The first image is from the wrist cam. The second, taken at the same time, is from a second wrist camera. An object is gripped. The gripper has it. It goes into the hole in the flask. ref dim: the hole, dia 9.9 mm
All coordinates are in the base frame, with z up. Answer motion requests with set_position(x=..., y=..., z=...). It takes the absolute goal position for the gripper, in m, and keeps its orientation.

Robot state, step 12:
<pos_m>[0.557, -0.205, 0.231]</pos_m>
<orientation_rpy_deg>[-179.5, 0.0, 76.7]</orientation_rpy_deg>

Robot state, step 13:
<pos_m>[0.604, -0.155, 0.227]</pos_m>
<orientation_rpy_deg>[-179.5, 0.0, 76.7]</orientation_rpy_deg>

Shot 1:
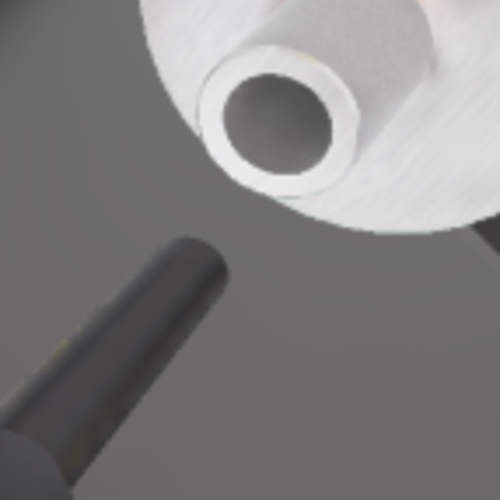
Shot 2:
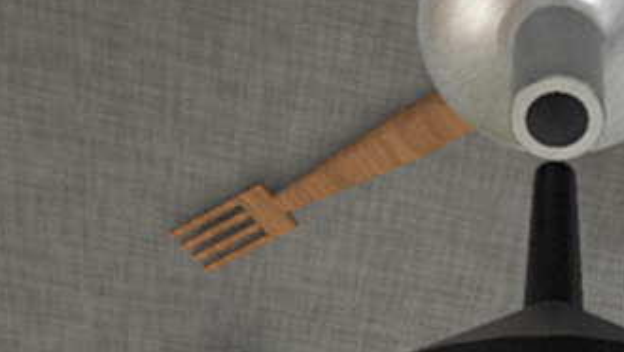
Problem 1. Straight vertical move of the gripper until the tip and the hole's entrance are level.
set_position(x=0.604, y=-0.155, z=0.206)
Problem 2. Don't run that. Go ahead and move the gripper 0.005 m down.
set_position(x=0.604, y=-0.155, z=0.222)
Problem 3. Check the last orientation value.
[-179.5, 0.0, 76.7]
